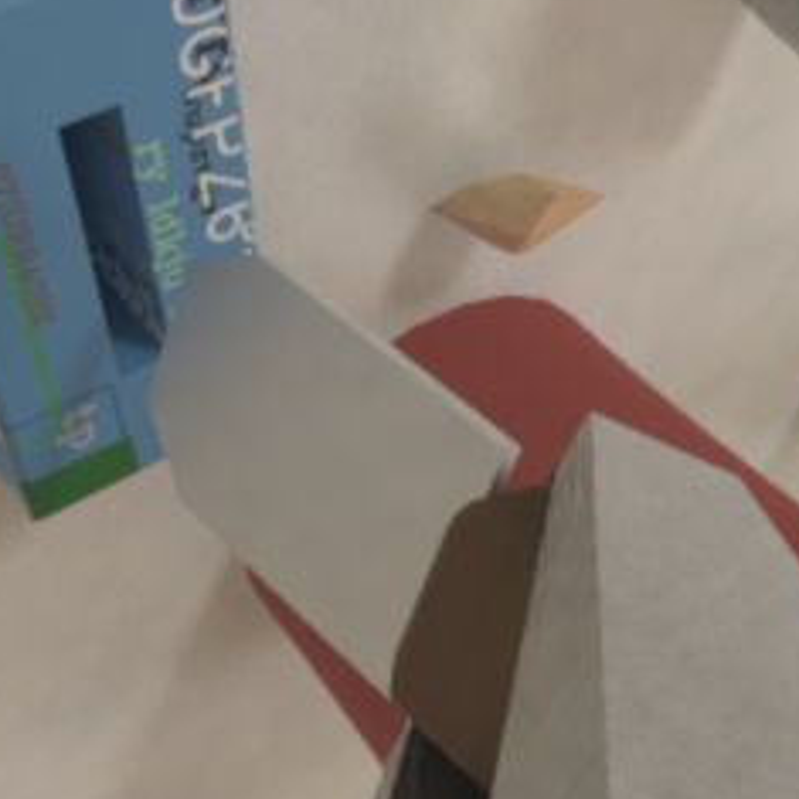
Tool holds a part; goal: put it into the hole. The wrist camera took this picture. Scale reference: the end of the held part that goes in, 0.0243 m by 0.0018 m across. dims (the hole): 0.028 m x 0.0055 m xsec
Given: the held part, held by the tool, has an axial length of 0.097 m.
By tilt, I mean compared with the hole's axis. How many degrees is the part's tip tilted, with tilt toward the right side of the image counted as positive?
-6°
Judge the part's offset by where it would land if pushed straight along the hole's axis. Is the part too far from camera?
Yes
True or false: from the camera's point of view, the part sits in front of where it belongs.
False
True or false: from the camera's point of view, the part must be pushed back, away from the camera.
False
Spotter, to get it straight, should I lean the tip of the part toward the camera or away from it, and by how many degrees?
Toward the camera, 2°
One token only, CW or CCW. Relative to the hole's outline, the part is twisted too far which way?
CW
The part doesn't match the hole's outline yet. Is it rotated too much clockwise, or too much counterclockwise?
It's rotated too much clockwise.
